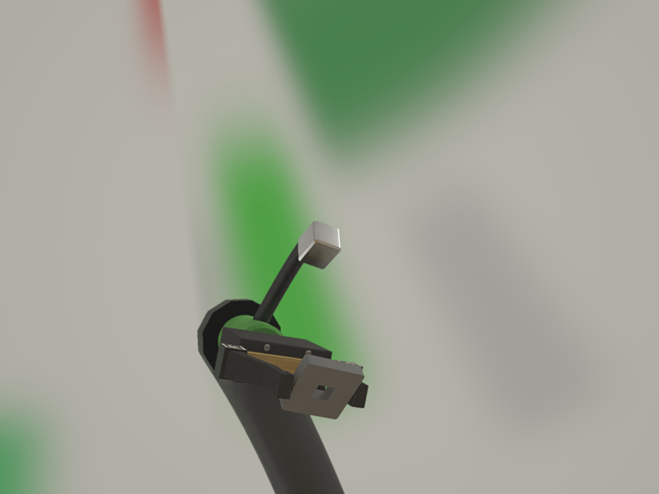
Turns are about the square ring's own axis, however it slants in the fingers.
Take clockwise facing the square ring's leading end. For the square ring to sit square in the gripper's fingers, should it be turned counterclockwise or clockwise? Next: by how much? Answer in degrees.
5° counterclockwise
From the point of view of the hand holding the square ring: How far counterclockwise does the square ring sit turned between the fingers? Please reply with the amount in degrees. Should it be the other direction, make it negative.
5
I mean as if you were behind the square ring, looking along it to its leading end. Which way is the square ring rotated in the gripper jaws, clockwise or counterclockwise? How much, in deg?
5° counterclockwise
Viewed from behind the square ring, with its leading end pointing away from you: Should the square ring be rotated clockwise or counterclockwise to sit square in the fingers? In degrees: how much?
5° clockwise
